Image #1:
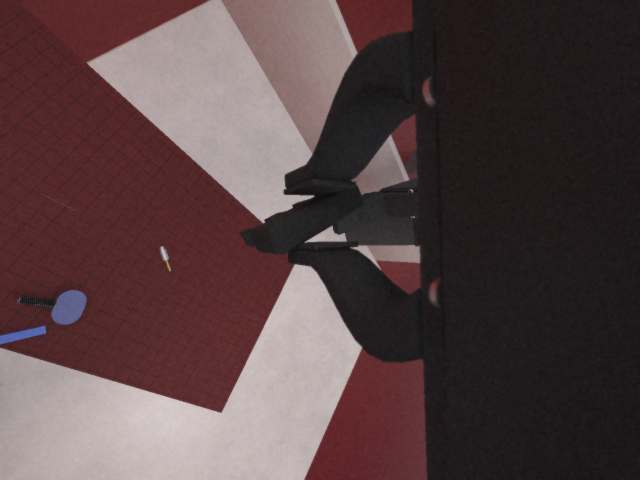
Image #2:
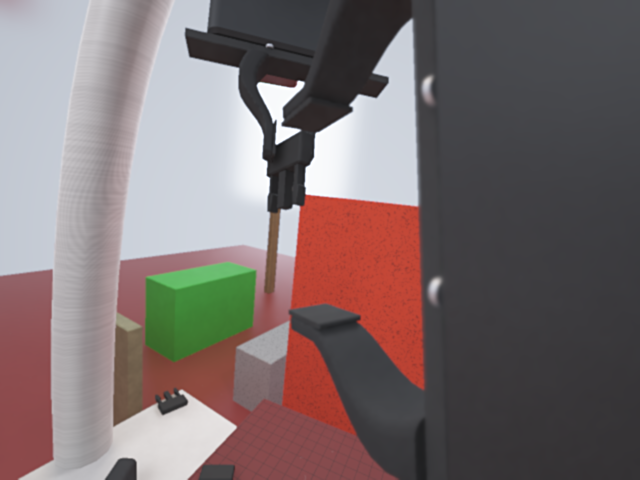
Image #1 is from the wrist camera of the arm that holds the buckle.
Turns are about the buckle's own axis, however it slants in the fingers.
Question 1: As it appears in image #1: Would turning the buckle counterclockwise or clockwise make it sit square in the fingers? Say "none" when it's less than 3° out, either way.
clockwise
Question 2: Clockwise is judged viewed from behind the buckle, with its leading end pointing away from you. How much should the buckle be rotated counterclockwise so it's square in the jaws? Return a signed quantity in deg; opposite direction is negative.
-25.6
